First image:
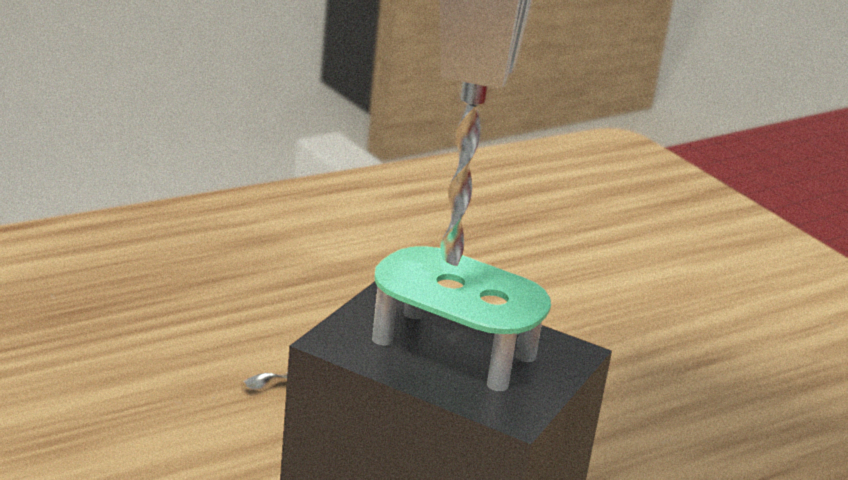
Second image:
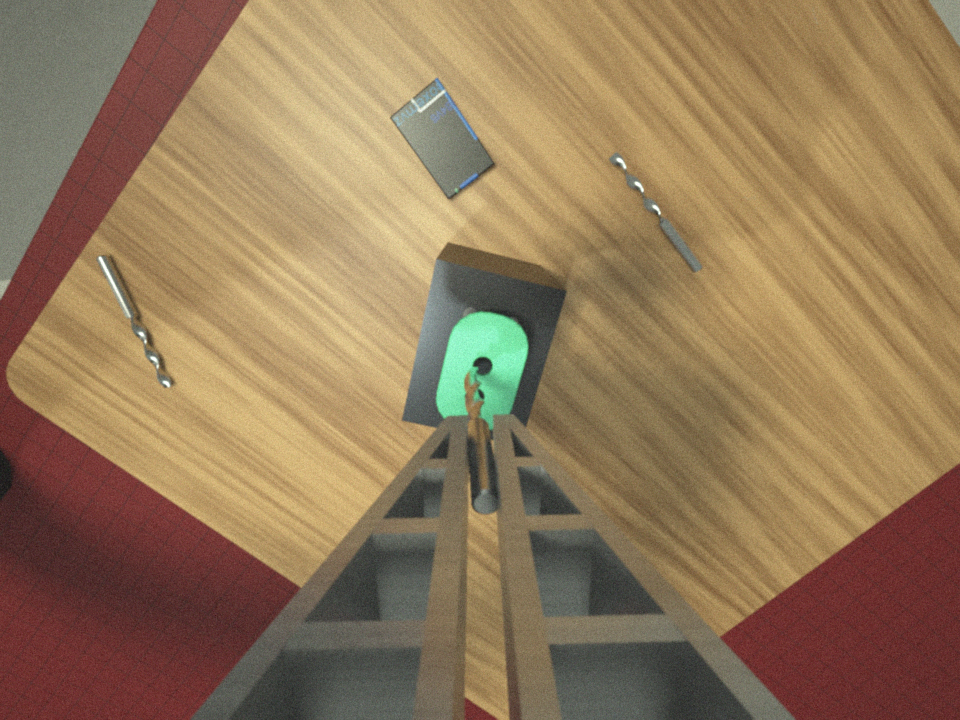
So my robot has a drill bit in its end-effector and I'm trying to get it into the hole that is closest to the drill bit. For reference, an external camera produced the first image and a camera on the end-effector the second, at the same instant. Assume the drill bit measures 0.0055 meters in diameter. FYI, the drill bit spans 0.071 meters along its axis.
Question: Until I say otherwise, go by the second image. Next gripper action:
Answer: Swing the drill bit's rear end 3° to the left, pivoting on its leading end. Move the drill bit 3.6 mm to the right. Then push it straight in.
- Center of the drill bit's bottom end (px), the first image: (450, 261)
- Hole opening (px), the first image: (450, 280)
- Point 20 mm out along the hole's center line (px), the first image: (460, 205)
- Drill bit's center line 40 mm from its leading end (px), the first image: (473, 97)
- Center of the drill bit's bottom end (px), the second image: (471, 373)
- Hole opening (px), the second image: (482, 366)
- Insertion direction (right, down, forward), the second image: [-0.01, -0.31, 0.95]
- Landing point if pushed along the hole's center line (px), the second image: (471, 366)
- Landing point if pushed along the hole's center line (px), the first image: (446, 287)
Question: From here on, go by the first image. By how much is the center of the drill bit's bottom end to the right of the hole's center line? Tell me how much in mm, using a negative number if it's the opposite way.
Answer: -0.7
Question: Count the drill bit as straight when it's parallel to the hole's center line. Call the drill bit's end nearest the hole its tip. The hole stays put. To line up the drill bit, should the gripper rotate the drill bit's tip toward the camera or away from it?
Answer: Rotate the tip 3° away from the camera.
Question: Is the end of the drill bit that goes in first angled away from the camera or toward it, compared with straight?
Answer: toward
